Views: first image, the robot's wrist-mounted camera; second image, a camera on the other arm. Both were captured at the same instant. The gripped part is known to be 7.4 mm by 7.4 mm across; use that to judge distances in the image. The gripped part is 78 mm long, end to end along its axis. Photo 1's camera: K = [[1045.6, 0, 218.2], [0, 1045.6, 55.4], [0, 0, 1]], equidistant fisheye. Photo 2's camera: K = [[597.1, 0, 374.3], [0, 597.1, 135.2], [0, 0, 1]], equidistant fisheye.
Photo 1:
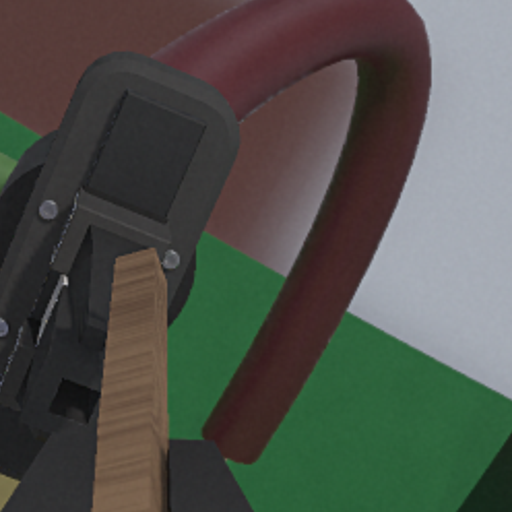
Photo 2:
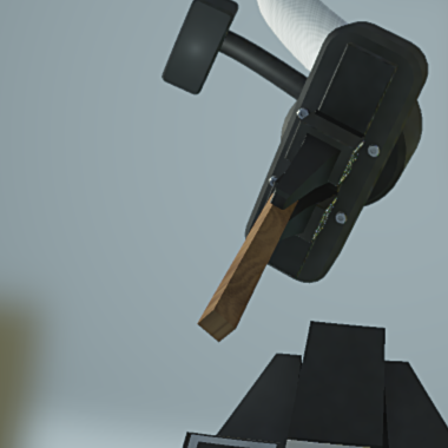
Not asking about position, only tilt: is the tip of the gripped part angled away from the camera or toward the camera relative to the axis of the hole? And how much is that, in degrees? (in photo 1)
toward, 4°
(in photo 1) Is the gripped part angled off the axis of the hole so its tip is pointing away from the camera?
no
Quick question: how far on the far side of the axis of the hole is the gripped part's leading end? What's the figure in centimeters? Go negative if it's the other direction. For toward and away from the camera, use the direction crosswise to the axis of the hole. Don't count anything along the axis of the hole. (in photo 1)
-3.10
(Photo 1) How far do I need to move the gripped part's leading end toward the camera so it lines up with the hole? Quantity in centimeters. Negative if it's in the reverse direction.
-3.10
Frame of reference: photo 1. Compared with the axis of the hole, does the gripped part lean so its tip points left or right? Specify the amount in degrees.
right, 1°
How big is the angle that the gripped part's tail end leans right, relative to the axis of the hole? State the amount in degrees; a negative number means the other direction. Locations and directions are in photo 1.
-1
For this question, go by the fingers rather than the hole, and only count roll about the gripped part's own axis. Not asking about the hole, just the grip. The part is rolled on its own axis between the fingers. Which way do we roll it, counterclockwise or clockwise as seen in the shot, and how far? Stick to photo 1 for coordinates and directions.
Clockwise, 21°
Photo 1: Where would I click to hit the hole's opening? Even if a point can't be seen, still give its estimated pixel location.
[74, 402]
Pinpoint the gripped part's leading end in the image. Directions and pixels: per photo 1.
[141, 270]
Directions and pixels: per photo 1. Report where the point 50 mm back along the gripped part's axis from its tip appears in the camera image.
[134, 415]
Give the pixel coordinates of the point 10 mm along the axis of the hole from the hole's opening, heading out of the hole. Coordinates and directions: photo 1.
[71, 426]
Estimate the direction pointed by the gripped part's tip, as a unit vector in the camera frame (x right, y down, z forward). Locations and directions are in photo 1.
[-0.05, -0.21, 0.98]
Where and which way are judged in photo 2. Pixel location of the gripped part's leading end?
[216, 326]
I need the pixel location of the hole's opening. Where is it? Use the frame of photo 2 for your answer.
[345, 352]
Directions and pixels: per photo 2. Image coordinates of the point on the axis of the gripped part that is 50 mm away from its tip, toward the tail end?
[266, 232]
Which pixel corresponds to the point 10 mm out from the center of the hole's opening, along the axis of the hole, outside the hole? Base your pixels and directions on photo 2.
[348, 326]
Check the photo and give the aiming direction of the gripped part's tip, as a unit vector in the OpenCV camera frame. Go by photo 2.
[-0.09, 0.33, -0.94]
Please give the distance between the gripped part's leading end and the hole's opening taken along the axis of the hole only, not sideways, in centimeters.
0.45 cm
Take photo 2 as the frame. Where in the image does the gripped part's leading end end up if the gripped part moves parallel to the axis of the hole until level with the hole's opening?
[211, 337]
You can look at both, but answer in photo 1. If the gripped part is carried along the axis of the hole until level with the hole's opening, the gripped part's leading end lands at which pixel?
[141, 261]
